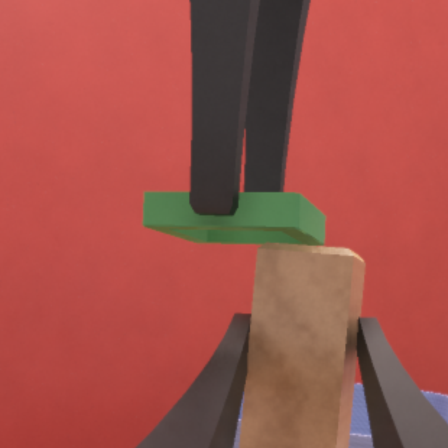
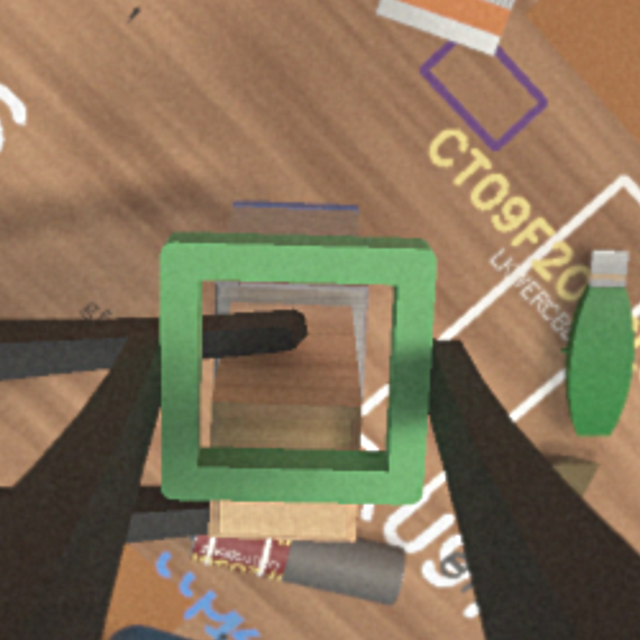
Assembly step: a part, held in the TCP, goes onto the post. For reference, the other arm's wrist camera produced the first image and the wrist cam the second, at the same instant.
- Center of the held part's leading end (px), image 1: [240, 236]
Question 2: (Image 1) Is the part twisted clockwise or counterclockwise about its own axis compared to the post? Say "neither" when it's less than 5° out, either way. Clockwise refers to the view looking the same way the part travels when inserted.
neither
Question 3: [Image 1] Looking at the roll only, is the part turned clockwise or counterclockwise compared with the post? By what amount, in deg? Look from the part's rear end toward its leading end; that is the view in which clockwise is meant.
0°
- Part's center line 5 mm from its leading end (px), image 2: [295, 373]
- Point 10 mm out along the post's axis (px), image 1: [319, 200]
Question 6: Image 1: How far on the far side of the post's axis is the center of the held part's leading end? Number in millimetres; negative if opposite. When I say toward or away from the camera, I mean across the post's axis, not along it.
5
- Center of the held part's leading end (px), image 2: [295, 360]
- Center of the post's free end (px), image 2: [284, 478]
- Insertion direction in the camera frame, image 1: [-0.09, 1.00, 0.00]
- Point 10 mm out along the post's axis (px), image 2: [282, 515]
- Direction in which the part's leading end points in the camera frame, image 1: [-0.04, 1.00, -0.02]
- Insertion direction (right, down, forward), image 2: [0.00, -0.32, 0.95]
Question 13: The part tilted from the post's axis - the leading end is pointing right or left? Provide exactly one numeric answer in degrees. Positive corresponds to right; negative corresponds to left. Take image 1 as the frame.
3
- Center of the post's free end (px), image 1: [315, 249]
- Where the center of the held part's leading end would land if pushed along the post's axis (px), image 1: [239, 243]
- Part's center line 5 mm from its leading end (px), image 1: [241, 213]
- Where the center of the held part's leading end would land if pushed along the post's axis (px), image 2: [295, 356]
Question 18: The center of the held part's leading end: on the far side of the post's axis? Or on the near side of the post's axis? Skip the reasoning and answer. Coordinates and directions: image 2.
Near side
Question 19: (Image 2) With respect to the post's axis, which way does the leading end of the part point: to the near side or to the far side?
Far side
